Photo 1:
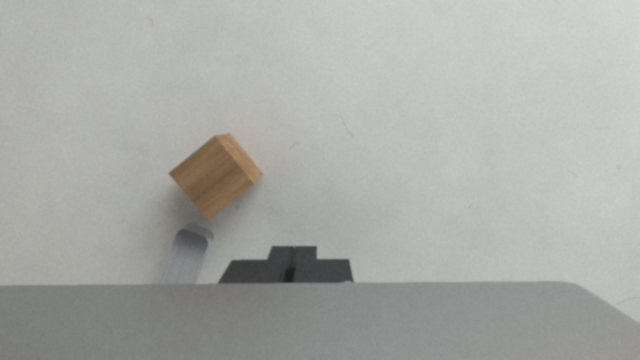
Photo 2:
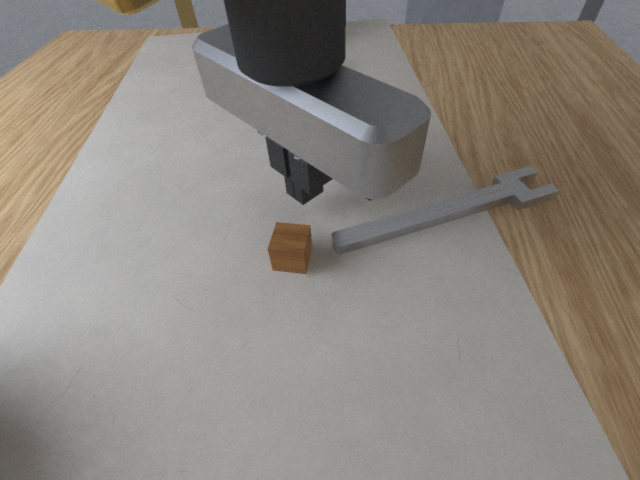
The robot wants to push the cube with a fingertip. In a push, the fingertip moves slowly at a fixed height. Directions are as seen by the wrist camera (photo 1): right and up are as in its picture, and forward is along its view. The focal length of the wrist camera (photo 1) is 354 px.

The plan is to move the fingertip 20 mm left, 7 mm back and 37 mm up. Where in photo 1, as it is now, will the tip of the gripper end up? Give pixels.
[240, 173]

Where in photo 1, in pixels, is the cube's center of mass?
[219, 173]

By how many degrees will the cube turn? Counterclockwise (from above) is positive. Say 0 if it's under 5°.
33

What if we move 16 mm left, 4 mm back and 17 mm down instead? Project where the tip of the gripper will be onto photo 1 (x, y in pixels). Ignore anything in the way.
[252, 315]

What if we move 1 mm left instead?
[293, 268]

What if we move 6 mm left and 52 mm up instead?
[279, 137]
